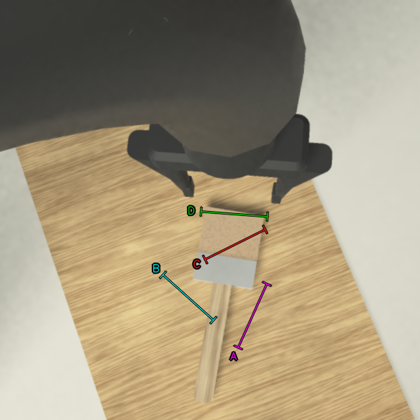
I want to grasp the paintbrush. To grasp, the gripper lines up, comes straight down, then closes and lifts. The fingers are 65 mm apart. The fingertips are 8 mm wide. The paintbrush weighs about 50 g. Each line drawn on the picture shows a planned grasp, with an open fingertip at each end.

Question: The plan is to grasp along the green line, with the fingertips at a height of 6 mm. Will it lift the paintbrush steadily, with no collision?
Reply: Yes.
